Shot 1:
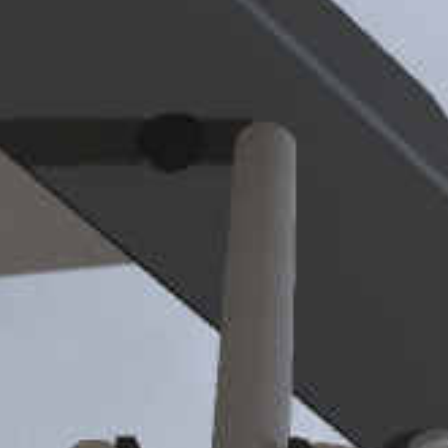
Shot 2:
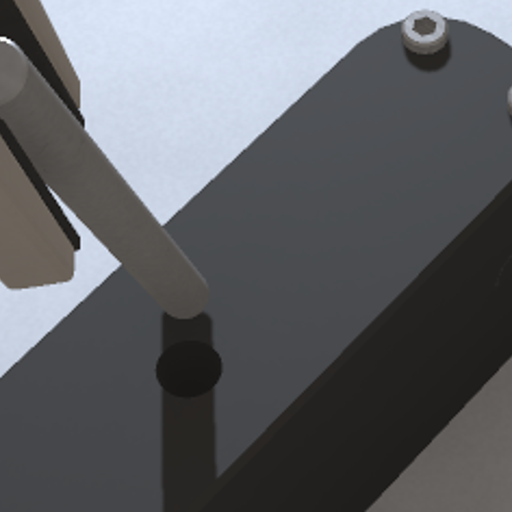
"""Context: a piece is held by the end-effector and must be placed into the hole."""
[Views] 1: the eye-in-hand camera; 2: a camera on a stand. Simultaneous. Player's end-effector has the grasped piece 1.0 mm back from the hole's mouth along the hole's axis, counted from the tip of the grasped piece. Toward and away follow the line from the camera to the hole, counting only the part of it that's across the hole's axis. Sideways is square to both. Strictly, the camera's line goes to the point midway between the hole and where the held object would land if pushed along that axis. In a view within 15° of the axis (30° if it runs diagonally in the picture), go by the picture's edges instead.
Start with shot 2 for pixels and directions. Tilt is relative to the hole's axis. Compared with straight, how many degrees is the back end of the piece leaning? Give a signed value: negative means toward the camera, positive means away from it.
-18°

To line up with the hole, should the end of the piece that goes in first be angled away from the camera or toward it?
toward

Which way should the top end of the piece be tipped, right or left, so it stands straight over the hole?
It should be tipped right.

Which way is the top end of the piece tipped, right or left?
It's tipped left.

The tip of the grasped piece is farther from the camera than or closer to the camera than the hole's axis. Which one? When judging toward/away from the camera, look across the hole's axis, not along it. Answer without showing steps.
Farther
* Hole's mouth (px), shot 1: (171, 143)
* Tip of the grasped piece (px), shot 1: (266, 146)
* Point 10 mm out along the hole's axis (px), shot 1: (201, 208)
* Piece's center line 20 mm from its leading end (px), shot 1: (260, 259)
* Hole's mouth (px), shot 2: (189, 368)
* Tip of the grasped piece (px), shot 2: (184, 294)
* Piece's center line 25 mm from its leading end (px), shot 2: (132, 234)
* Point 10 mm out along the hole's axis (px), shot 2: (178, 317)
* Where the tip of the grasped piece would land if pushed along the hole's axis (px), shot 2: (185, 299)
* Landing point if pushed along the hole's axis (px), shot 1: (262, 140)

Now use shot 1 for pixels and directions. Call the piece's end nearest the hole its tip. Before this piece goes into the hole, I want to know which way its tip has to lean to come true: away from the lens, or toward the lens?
Toward the lens

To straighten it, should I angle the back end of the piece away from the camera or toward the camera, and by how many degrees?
Away from the camera, 14 degrees

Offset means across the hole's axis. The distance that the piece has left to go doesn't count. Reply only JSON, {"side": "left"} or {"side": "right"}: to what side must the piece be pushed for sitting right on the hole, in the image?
{"side": "left"}

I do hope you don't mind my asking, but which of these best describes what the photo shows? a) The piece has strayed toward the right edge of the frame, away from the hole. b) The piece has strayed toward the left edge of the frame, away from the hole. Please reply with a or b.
a
